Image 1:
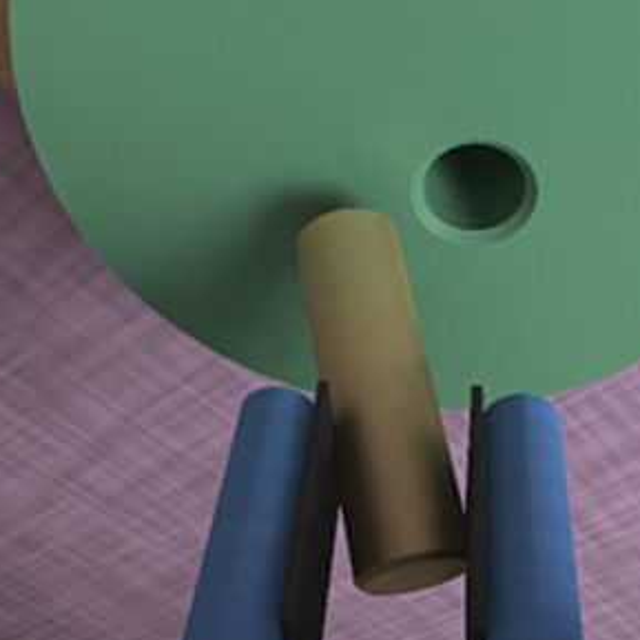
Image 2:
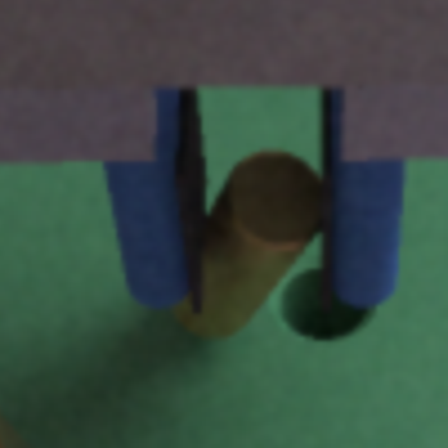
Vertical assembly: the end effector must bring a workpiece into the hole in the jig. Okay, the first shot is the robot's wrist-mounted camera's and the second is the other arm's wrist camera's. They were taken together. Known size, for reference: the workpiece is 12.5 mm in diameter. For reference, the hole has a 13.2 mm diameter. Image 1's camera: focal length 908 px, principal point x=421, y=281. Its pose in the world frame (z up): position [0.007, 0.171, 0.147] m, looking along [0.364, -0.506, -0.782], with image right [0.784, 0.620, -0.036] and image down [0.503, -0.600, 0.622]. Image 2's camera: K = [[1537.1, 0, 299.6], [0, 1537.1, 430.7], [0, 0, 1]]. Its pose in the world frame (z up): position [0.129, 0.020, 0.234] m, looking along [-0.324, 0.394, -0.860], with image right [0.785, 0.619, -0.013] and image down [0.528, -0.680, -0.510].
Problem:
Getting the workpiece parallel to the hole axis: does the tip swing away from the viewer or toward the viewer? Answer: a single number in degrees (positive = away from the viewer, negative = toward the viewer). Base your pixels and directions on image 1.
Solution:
19

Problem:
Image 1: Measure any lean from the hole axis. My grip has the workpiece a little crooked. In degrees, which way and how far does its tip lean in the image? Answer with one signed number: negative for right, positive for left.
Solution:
16°

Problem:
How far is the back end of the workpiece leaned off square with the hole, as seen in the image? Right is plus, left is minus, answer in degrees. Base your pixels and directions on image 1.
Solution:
16°

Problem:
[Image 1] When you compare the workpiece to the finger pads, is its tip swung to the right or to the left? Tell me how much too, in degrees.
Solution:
14 degrees left

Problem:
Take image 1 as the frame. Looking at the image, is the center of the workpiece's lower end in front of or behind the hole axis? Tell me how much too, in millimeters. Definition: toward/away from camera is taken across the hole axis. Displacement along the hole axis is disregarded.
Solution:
4 mm behind

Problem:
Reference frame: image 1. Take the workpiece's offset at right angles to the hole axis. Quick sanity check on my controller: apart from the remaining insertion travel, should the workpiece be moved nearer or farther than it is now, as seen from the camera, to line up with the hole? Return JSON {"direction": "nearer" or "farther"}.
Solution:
{"direction": "nearer"}
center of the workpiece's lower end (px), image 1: x=345, y=235
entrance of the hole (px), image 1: x=474, y=194
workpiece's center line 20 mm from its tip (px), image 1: x=374, y=376
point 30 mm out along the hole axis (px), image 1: x=476, y=358
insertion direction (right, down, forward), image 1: [0.04, -0.62, 0.78]
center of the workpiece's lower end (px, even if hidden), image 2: x=211, y=297
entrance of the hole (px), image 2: x=323, y=297
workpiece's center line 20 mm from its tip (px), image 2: x=239, y=256
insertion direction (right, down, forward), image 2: [0.01, 0.51, 0.86]
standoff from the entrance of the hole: 5 mm
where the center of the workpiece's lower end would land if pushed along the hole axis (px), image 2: x=213, y=317
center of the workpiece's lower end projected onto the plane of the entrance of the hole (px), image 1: x=349, y=213
